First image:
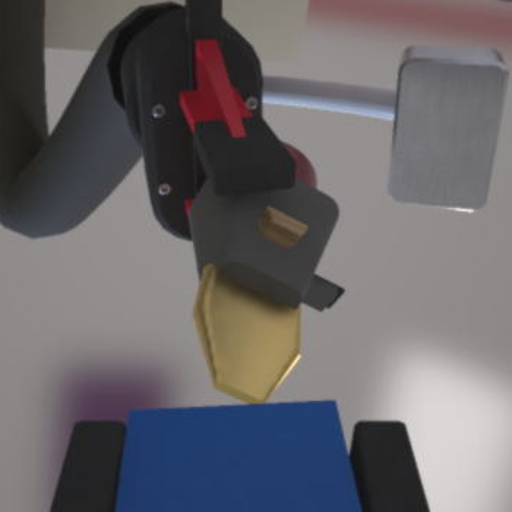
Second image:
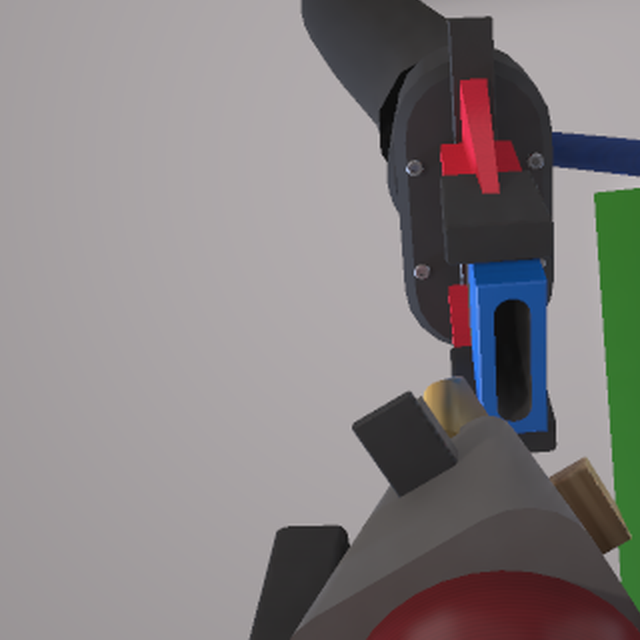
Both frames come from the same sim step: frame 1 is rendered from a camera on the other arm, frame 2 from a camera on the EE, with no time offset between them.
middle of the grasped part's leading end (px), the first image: (238, 395)
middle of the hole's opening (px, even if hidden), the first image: (233, 428)
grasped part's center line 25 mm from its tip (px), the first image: (250, 309)
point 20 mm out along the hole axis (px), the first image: (229, 342)
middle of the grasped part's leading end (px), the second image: (471, 402)
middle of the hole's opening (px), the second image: (513, 362)
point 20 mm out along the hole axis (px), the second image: (526, 427)
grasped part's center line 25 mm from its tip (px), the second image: (480, 481)
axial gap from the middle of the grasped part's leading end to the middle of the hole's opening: 13.9 mm
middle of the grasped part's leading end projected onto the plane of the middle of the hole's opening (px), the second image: (467, 358)
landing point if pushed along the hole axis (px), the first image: (242, 457)
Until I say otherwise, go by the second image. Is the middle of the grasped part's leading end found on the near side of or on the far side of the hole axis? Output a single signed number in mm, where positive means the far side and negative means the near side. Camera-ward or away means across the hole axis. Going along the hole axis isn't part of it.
-2.6
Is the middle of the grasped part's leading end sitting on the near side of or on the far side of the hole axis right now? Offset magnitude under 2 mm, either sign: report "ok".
near side
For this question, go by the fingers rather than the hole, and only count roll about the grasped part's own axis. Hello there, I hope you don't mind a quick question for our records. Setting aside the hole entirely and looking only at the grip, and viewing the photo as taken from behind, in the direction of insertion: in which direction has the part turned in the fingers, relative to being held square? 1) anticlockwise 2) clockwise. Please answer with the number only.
1
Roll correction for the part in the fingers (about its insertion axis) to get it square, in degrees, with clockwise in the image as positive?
28°
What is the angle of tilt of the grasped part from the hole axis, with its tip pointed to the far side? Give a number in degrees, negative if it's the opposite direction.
+10
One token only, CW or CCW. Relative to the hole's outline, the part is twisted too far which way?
CCW
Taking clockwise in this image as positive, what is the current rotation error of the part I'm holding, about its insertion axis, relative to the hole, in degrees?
-28°
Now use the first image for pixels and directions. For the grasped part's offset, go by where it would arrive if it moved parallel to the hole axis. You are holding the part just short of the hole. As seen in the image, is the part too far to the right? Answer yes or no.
Yes
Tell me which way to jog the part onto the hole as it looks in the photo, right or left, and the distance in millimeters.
Left, 1.4 millimeters
